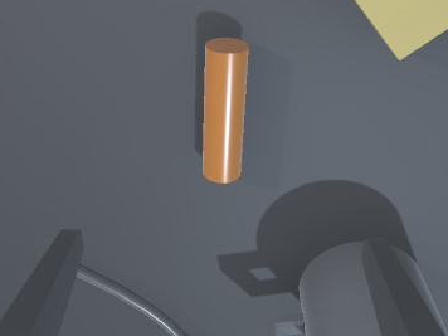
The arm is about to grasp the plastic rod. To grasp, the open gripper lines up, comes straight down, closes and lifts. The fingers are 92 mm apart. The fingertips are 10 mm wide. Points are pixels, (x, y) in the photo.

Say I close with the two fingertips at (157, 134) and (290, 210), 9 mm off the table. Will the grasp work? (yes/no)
no
